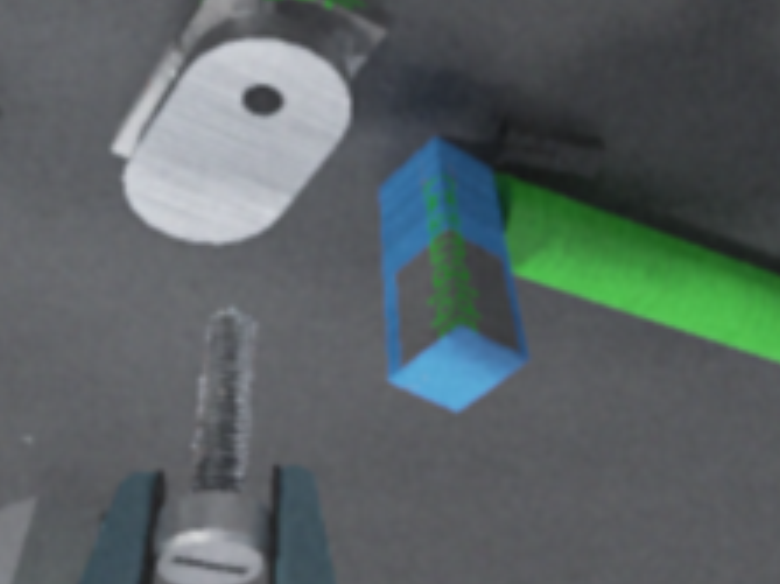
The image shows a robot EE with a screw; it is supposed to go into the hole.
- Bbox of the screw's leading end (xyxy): [209, 307, 255, 336]
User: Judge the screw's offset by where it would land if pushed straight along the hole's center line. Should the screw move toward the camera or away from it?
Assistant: away
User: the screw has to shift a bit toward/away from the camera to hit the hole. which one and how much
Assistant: away, 3.9 mm
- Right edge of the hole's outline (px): [284, 102]
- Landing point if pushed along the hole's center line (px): [264, 83]
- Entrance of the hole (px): [262, 100]
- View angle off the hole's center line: 41°
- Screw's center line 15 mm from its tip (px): [221, 443]
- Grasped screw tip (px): [232, 322]
